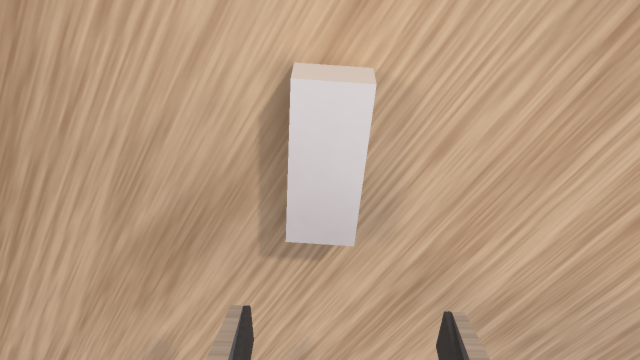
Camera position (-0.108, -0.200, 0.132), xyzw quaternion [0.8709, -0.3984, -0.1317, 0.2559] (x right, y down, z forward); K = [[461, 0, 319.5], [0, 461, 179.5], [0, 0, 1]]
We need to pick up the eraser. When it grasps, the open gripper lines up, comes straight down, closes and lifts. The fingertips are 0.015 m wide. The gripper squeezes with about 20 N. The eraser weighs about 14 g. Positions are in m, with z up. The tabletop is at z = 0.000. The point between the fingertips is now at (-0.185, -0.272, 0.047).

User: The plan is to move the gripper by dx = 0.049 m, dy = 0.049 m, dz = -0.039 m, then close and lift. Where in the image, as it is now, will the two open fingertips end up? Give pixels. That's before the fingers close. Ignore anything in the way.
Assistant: (233, 31) and (427, 35)

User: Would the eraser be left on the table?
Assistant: Yes.

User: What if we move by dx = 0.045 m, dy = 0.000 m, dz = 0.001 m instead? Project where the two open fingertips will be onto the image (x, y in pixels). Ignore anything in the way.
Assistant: (365, 231) and (588, 237)

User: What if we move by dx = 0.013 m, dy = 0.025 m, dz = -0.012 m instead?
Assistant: (212, 221) and (405, 227)

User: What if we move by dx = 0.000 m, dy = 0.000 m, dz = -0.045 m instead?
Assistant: (271, 222) and (416, 225)
